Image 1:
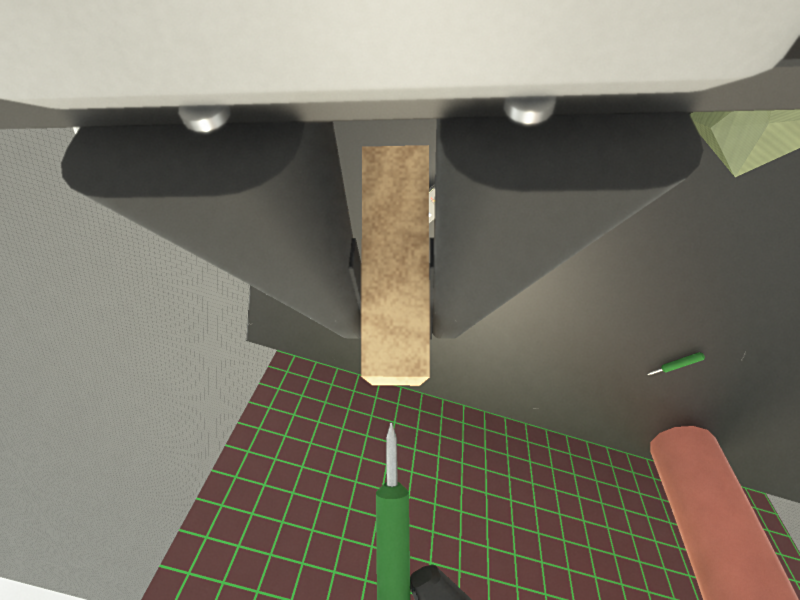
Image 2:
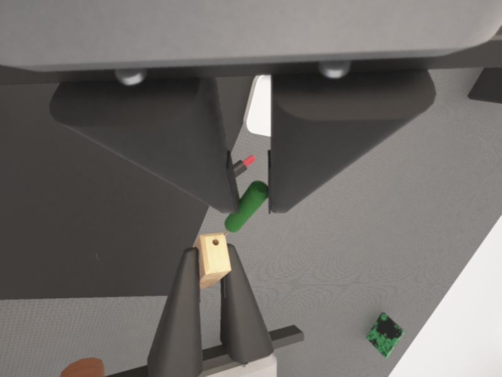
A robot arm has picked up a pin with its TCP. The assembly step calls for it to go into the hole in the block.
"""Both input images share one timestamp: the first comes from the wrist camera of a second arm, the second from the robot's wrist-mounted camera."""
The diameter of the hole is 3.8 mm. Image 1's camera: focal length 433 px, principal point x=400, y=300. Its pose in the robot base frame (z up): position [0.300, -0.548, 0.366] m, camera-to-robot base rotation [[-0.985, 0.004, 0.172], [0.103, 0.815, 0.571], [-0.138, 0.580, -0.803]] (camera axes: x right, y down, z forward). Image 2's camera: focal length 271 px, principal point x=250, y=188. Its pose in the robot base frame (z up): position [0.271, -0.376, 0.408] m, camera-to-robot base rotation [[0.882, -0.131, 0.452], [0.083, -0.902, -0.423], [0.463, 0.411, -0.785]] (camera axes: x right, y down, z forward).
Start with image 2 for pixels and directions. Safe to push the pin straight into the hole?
Not yet. Move the pin 1.5 mm to the left. Then slide it straight in.
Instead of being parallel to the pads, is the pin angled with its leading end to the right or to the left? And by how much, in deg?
23 degrees left
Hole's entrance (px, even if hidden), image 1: x=397, y=375
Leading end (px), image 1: x=391, y=422
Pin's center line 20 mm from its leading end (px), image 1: x=392, y=503
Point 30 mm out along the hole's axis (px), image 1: x=397, y=495
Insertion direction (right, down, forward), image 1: [0.00, -1.00, 0.02]
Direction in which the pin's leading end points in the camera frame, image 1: [-0.01, -1.00, 0.04]
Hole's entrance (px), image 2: x=215, y=242
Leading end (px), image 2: x=223, y=235
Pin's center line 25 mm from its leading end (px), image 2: x=237, y=218
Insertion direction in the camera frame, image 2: [-0.34, 0.48, 0.81]
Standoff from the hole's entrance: 11.8 mm
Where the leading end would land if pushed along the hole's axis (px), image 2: x=218, y=242
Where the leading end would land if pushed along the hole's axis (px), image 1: x=391, y=375
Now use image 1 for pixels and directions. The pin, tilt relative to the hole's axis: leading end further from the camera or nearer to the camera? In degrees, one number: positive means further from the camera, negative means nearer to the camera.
1
